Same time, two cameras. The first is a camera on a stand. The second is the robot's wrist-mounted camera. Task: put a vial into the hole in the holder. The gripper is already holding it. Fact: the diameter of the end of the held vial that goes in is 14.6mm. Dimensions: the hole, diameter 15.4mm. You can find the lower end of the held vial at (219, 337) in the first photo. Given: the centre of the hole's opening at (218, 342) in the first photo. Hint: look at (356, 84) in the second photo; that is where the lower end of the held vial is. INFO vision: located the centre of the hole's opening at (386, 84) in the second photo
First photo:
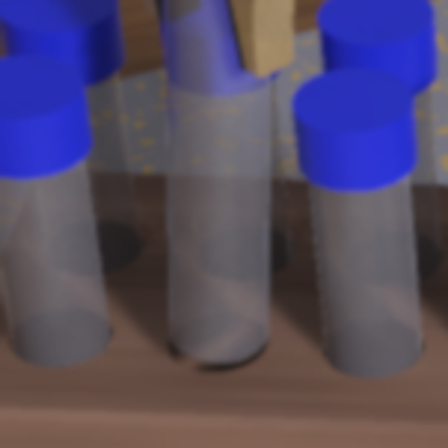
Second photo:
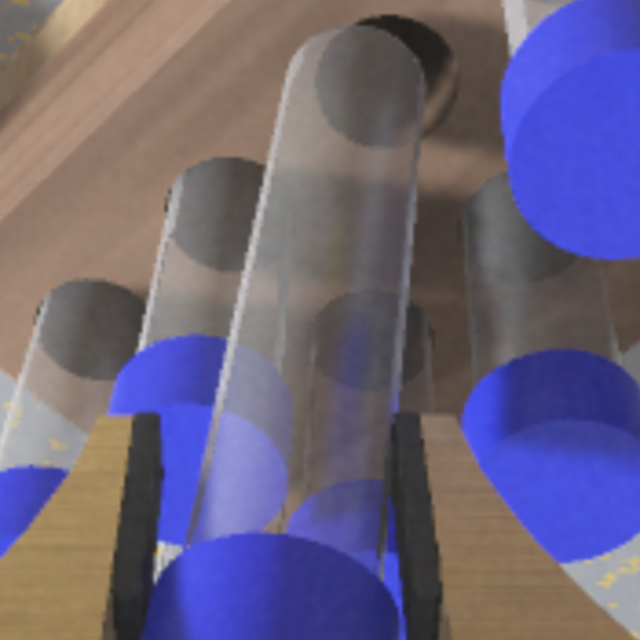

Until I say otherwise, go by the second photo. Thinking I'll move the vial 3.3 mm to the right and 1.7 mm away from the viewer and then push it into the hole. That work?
Not yet. Swing the vial's rear end 3.7 degrees to the right and 3.7 degrees toward the viewer, pivoting on its tip. Then make that move, and push it straight in.
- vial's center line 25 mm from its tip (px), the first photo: (218, 205)
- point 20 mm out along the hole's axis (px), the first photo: (205, 237)
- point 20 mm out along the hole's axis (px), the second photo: (387, 178)
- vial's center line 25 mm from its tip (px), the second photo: (334, 223)
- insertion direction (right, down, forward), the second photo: [0.05, -0.67, 0.74]
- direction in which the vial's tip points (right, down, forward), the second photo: [0.12, -0.71, 0.69]
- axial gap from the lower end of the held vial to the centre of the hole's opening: 3.7 mm
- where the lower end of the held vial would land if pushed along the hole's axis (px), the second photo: (356, 69)
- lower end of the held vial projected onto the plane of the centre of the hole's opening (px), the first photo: (221, 356)
